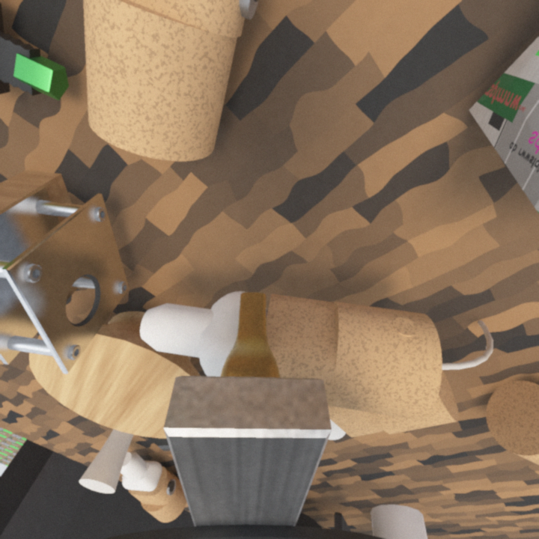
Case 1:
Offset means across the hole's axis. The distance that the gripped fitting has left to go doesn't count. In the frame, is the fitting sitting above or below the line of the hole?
Below
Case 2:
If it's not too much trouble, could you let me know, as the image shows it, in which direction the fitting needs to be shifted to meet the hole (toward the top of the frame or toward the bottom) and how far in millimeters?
Toward the top of the frame, 5 mm
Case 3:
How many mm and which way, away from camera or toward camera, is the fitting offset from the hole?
4 mm away from the camera.
